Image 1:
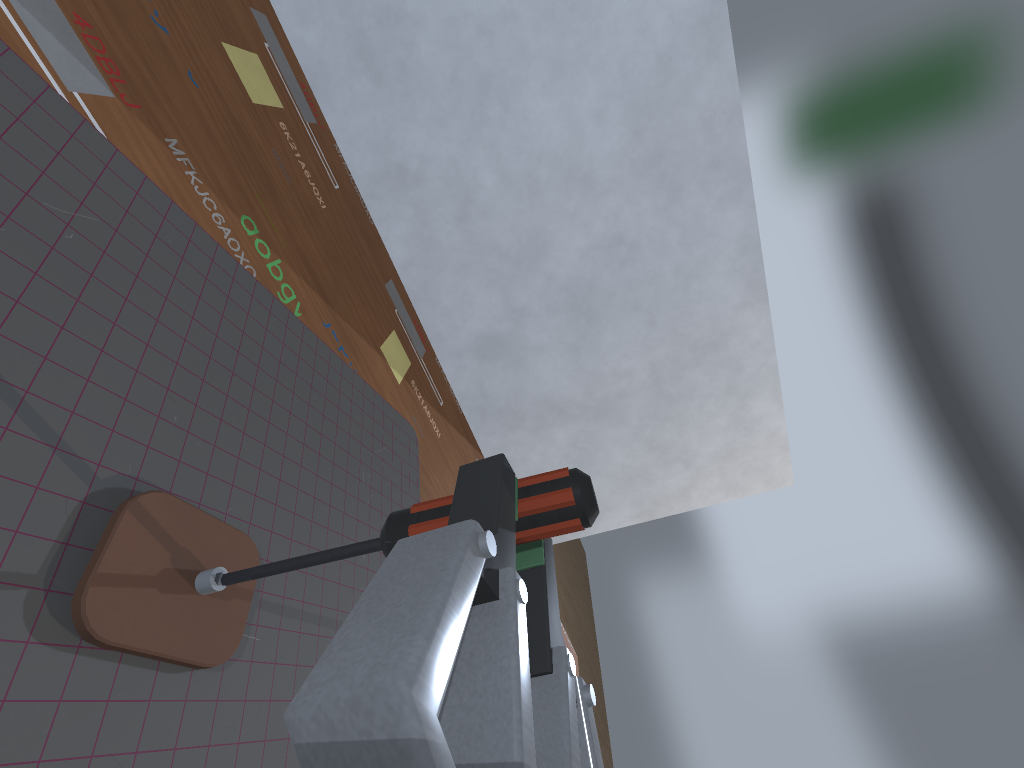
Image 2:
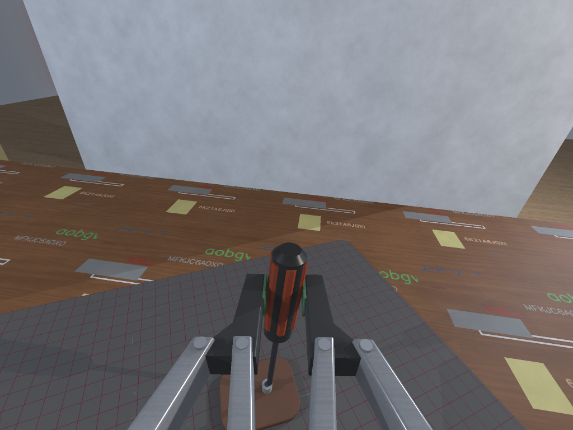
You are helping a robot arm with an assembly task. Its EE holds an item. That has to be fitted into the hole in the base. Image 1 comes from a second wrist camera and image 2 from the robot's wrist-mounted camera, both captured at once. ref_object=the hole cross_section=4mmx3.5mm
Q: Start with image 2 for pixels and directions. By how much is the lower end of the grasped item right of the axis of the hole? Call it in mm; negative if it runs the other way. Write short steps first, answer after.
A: Tip at [269, 383], hole at [267, 384]
Gap along the axis ≈ 0.2 mm
Pushed straight in, it lands at [269, 383]
Its miss has a component of 2.2 px right
Scale that way ≈ 1.53 px/mm
Offset = 2.2 / 1.53 = 1.4 mm
Final answer: +1.4
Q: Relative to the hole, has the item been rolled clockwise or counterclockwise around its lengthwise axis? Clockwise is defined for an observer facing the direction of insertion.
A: clockwise
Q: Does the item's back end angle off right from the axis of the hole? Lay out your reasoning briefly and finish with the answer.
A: Tip at [269, 383]
50 mm back along its center line: [276, 336]
If it were straight, that would be at [271, 337]
The difference has a component of 5.5 px right
At about 1.8 px/mm, that's 5.5 / 1.8 = 3.1 mm
Its back end leans asin(3.1 / 50) = 4° that way, so its tip points left
Final answer: yes
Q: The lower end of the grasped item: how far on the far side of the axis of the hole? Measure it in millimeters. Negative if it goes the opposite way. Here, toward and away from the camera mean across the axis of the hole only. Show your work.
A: Image 2: tip at [269, 383], hole at [267, 384]
Image 1: tip at [224, 580], hole at [219, 578]
Let g be the gap along the axis, d the offset away from image 2's camera, and s the offset to the right in image 2
s ≈ 1.4 mm
In image 2 it looks 0.4 mm out along the axis: 0.43 g + 0.9 d - 0.01 s = 0.4
In image 1 it looks 1.1 mm out along the axis: 0.71 g + 0.49 d + 0.51 s = 1.1
Solving: g = 0.3 mm, d = 0.3 mm
Final answer: +0.3
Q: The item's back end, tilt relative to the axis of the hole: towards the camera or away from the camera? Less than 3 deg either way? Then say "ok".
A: ok
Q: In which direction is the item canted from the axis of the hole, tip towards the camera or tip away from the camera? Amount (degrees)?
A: towards, 1 deg
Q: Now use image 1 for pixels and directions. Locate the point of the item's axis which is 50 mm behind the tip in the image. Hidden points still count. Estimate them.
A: [379, 544]
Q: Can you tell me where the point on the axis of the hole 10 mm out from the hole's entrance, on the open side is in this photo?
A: [248, 571]
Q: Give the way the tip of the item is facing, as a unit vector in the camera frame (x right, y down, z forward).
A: [-0.96, 0.26, 0.14]
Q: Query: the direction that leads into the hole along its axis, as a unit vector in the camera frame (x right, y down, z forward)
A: [-0.94, 0.29, 0.18]
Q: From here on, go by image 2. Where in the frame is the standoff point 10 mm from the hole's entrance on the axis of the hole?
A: [267, 376]
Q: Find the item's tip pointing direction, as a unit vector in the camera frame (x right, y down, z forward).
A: [-0.12, 0.85, 0.52]
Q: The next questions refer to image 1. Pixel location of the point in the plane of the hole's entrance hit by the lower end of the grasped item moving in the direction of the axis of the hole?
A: [223, 580]
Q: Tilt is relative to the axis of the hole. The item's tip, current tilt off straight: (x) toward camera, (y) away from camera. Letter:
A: x
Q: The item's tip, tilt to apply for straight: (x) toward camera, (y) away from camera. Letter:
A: y
